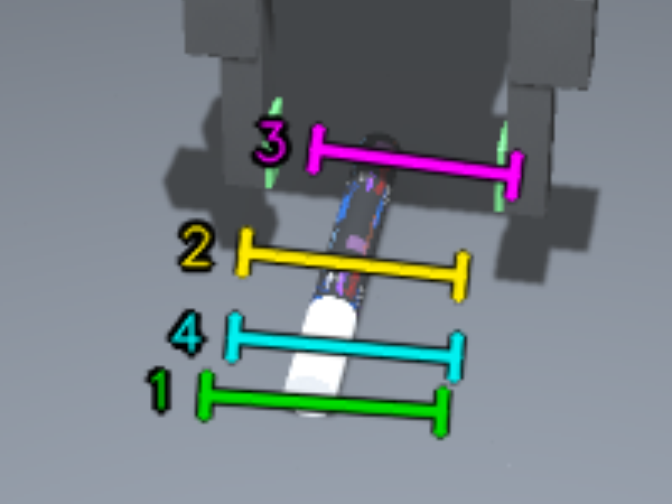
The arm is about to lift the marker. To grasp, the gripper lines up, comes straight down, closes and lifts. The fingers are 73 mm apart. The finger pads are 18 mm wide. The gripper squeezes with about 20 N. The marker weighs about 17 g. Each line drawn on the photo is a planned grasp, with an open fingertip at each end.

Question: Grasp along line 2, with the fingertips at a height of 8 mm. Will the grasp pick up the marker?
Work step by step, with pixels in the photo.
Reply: Open fingertips: [244, 252] and [460, 276]
Way in: clear.
The fingers overlap it by 8 mm from their tips.
Width at the pads: 15 mm
Once gripped, the pads press on it about 5° from head-on.
Weight: about 17 g
Center of mass: [347, 264], 1 mm horizontally from the middle of where it's gripped
The pads can hold that.
Answer: Yes.
